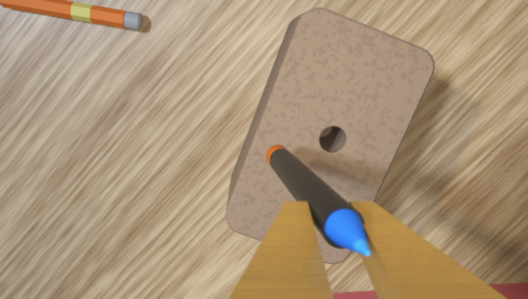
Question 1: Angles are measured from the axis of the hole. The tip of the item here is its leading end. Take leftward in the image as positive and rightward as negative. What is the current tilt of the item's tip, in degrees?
5.5°

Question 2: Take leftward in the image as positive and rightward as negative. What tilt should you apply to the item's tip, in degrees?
-5.5°

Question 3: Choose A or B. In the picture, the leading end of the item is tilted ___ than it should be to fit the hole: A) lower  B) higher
A

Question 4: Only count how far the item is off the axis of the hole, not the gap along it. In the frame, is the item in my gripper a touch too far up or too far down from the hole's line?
down

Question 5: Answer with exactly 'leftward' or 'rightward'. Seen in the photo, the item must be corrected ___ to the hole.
rightward

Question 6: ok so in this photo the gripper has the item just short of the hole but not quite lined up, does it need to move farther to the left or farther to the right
farther to the right

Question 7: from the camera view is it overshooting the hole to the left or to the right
to the left
